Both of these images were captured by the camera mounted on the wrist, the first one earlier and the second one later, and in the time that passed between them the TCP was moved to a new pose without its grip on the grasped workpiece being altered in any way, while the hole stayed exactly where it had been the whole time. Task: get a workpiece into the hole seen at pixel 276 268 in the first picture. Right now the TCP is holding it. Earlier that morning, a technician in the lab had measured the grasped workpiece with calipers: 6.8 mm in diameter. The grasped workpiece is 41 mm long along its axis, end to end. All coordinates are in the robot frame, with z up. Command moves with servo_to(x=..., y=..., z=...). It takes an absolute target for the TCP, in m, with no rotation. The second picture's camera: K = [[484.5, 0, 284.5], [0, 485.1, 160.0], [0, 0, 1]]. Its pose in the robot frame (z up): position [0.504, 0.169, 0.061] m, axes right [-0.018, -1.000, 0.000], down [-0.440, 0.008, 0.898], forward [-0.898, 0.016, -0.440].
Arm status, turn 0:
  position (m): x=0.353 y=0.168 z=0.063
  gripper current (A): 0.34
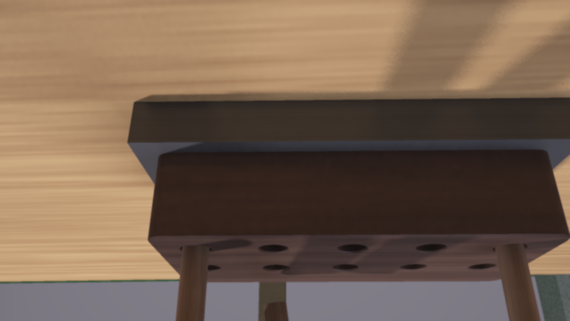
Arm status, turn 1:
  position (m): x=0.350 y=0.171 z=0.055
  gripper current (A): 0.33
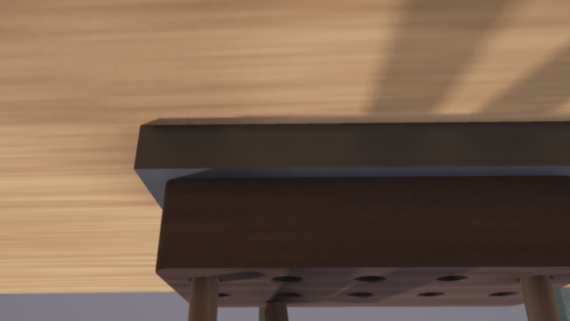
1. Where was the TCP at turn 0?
x=0.353 y=0.168 z=0.063
